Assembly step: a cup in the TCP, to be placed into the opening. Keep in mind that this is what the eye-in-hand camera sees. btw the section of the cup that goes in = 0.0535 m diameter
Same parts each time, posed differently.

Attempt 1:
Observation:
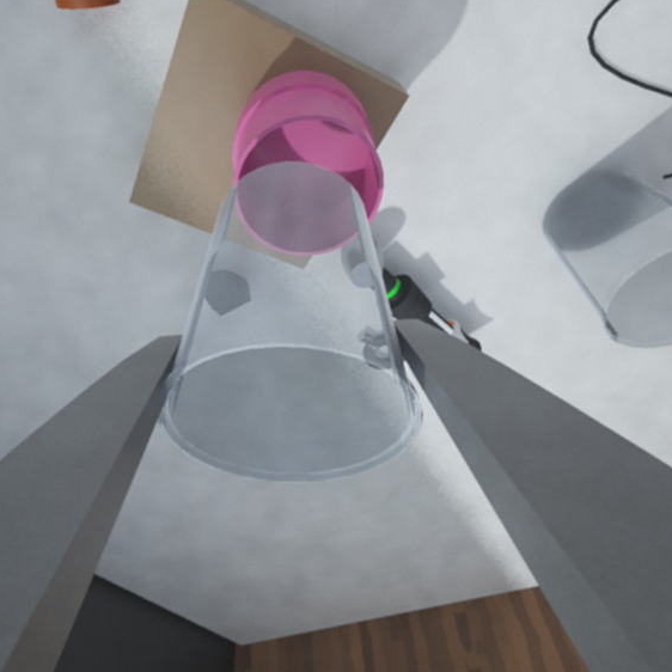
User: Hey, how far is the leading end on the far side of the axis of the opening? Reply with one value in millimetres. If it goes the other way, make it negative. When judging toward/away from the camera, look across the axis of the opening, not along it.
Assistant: 0
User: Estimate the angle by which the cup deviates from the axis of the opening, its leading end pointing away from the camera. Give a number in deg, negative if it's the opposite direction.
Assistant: -6
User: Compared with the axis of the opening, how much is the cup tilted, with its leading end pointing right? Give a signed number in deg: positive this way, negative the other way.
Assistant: 4
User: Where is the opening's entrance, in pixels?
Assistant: (308, 192)
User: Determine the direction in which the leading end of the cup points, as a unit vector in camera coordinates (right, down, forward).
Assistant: [0.05, -0.73, 0.68]
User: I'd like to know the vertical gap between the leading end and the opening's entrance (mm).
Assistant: 26 mm

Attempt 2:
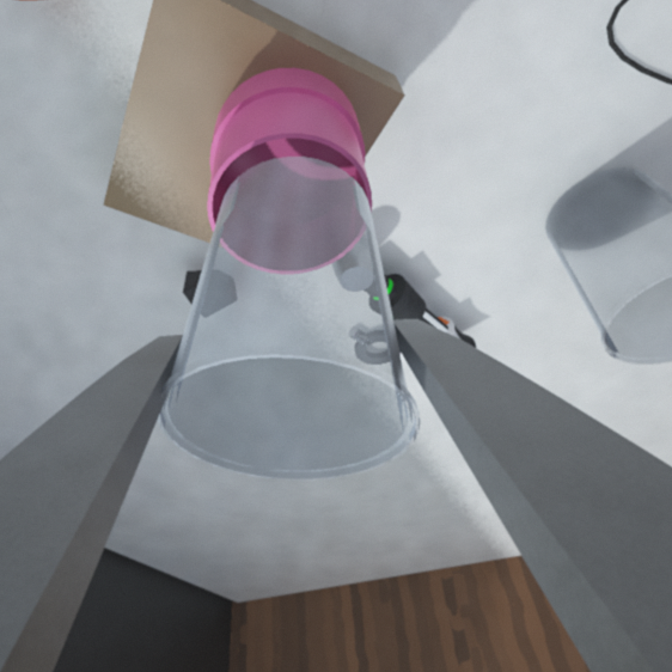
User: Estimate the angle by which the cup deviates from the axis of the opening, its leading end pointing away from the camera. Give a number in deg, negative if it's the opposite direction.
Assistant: -4
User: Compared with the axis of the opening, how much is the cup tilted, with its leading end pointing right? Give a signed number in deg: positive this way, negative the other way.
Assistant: 4
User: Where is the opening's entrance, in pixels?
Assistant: (289, 212)
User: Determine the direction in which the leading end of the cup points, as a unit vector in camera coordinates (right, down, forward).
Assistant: [0.07, -0.76, 0.64]
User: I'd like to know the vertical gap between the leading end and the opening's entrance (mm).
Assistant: 7 mm

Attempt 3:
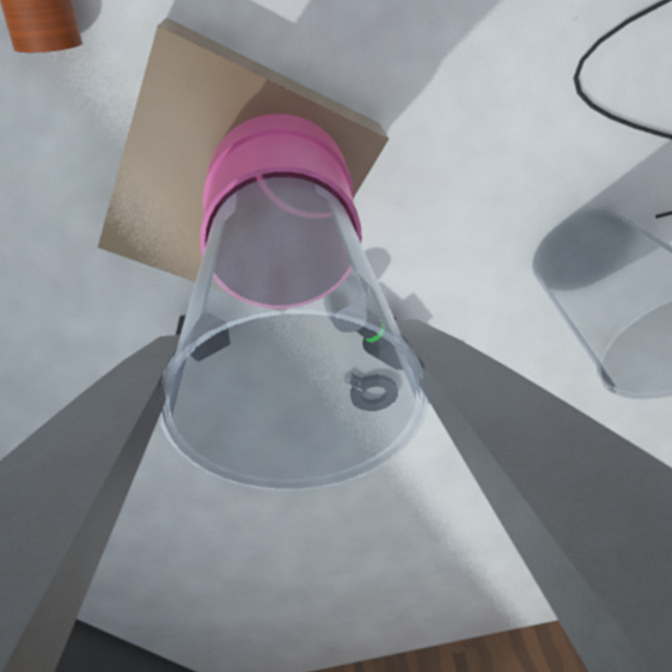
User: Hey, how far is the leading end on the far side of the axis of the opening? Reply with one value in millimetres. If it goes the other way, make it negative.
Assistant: 0
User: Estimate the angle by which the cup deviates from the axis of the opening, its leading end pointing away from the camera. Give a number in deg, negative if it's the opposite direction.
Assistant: 0
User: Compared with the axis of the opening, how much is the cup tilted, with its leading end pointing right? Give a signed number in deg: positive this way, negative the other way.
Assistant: 0
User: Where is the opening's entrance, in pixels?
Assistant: (281, 245)
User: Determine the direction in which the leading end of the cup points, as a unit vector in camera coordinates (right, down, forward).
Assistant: [-0.01, -0.62, 0.78]
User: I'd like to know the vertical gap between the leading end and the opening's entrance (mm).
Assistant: 1 mm

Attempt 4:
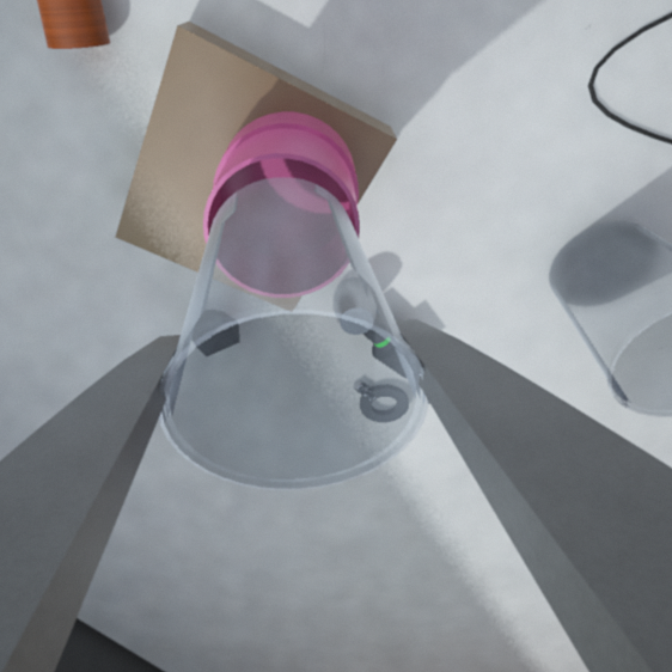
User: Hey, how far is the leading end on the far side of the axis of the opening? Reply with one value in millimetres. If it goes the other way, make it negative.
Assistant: 2
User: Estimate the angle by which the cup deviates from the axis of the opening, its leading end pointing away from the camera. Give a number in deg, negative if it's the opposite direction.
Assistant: -3
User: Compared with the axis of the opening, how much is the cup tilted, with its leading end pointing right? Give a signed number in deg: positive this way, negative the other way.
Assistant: -5
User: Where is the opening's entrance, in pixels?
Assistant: (280, 232)
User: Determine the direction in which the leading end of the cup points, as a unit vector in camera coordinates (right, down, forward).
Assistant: [-0.01, -0.62, 0.78]
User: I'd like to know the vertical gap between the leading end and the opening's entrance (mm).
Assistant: 8 mm

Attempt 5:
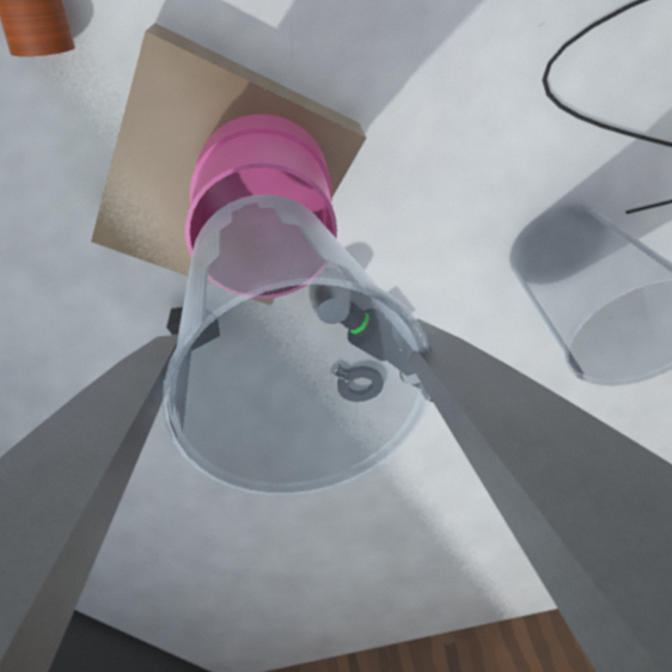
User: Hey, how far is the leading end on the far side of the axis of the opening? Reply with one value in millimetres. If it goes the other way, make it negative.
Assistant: 4
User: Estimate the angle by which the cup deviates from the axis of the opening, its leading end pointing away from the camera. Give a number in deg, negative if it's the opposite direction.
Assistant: 8
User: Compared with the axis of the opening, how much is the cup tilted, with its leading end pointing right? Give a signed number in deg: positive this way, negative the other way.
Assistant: -6
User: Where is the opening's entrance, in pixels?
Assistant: (261, 237)
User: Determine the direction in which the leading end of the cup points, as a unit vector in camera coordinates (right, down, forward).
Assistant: [-0.12, -0.50, 0.86]
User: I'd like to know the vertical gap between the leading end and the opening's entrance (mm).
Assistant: 13 mm

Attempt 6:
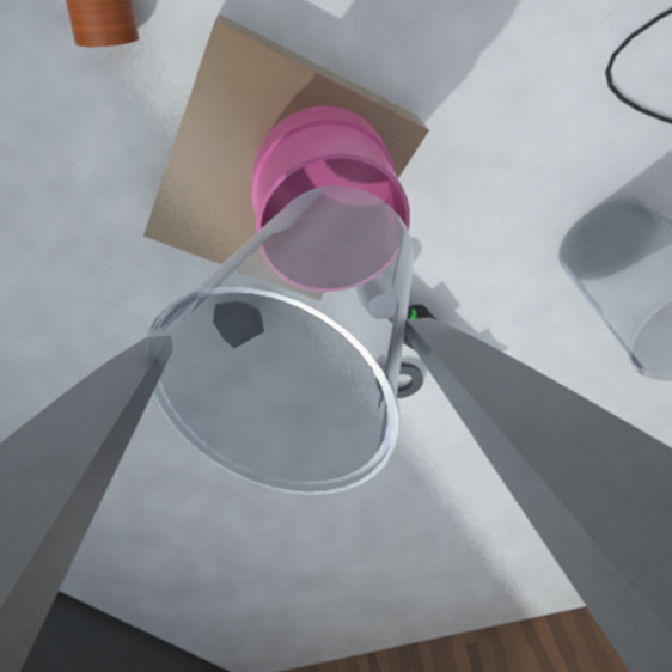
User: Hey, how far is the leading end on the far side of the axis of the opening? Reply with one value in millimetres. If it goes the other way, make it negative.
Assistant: 3
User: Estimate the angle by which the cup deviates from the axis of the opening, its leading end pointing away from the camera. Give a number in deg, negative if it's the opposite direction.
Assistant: 10
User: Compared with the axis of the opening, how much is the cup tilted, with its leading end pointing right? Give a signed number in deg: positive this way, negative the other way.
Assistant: 19
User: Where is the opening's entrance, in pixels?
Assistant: (332, 229)
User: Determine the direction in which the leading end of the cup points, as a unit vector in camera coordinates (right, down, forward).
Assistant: [0.35, -0.54, 0.77]
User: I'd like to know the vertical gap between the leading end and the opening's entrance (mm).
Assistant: 16 mm

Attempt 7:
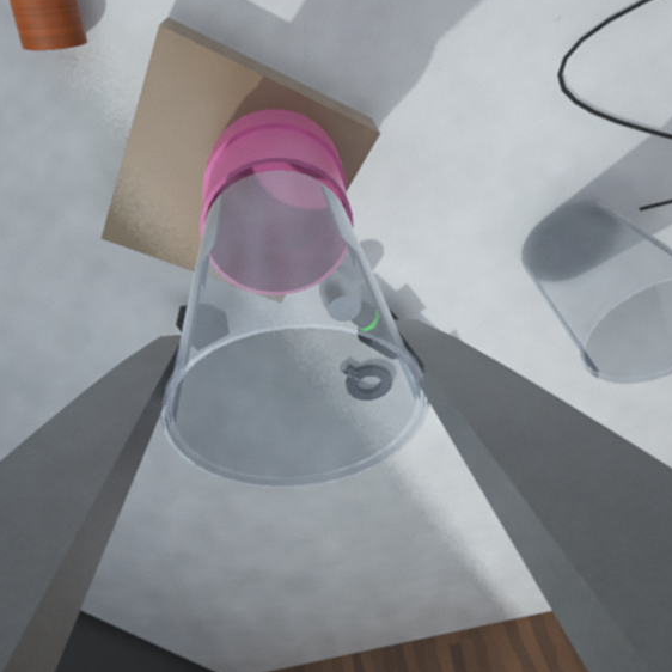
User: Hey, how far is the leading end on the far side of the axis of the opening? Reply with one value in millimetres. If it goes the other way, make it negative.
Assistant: -4
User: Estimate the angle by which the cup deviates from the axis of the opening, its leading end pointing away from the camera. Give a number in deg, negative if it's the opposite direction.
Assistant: -4
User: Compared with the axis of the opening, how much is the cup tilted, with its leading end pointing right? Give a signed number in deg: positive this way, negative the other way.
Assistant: -2
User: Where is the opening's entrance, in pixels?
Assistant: (276, 233)
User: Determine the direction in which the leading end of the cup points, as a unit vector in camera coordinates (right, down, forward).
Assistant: [-0.04, -0.67, 0.74]
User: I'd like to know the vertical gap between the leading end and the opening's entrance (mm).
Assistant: 12 mm

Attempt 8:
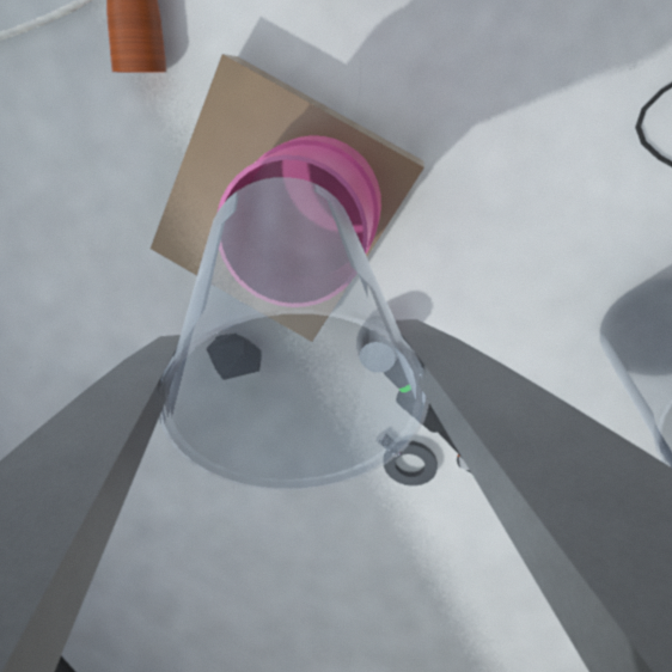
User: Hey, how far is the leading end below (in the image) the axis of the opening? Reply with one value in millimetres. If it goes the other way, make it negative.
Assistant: 1
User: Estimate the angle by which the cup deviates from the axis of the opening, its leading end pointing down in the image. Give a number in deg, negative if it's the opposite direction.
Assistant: -13
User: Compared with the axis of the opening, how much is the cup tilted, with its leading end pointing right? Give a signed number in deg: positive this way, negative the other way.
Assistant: -15
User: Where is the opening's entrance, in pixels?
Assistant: (288, 236)
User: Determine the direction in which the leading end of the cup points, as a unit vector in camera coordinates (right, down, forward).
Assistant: [-0.01, -0.62, 0.78]
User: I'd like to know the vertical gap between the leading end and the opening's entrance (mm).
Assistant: 9 mm
